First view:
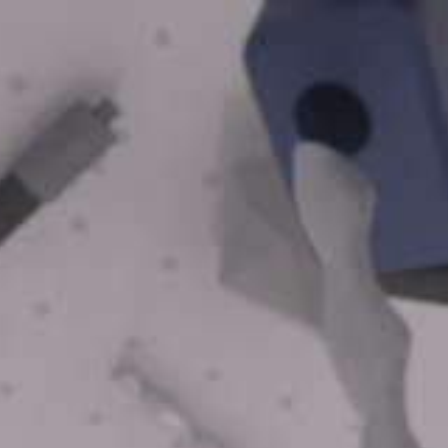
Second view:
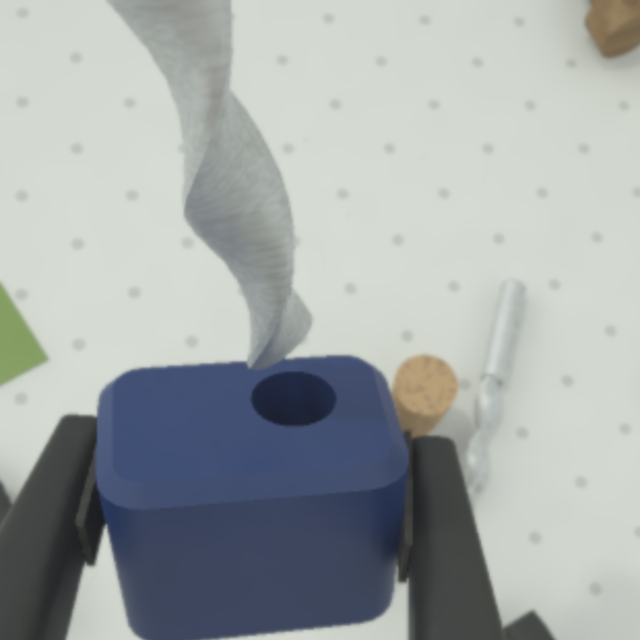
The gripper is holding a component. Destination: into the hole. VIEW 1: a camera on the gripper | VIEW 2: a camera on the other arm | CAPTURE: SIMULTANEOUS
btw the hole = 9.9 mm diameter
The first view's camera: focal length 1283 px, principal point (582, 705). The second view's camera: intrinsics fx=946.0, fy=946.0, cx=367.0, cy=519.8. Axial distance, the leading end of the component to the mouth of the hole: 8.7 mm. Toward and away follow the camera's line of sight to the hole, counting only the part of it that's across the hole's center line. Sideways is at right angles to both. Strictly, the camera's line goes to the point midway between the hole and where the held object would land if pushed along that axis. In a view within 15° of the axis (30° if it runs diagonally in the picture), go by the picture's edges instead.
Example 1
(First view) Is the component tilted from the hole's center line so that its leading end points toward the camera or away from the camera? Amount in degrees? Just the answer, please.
toward, 2°
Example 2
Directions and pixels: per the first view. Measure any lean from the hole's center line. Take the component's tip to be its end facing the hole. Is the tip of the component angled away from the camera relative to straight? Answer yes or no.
no
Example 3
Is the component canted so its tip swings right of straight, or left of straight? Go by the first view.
Left
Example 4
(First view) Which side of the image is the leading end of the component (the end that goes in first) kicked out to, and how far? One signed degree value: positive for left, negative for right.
19°
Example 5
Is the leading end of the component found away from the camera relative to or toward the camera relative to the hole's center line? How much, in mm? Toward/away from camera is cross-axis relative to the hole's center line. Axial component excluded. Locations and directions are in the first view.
away, 1.0 mm
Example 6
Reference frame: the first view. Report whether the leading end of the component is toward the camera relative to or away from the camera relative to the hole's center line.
away
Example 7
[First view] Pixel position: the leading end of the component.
(328, 166)
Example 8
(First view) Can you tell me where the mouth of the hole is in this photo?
(332, 121)
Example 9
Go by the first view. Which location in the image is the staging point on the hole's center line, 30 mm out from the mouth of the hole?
(290, 249)
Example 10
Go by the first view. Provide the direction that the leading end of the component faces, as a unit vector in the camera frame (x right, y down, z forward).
[-0.25, -0.84, 0.48]
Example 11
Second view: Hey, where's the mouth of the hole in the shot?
(293, 398)
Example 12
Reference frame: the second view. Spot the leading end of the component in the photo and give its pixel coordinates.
(280, 340)
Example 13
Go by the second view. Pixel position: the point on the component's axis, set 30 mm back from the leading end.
(206, 113)
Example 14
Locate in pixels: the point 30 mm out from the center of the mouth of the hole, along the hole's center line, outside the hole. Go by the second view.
(292, 149)
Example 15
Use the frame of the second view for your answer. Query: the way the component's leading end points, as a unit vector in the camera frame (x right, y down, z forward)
[0.12, 0.44, 0.89]
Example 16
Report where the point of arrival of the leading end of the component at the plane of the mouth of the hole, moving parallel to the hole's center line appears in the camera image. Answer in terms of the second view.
(281, 401)
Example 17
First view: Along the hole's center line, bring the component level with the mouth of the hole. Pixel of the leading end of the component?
(339, 132)
